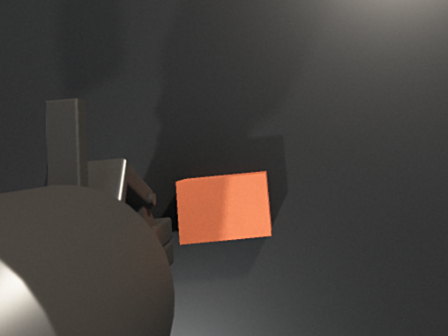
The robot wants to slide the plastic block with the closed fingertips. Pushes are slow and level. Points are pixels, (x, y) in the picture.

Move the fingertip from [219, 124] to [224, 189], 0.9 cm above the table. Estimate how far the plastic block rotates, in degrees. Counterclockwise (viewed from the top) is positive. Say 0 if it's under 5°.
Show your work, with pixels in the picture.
In the picture, it goes mostly down.
The center of mass is at [225, 205].
The push's line passes through the center of mass.
Pushing down, through the center of mass, slides it with almost no turn.
Answer: 0
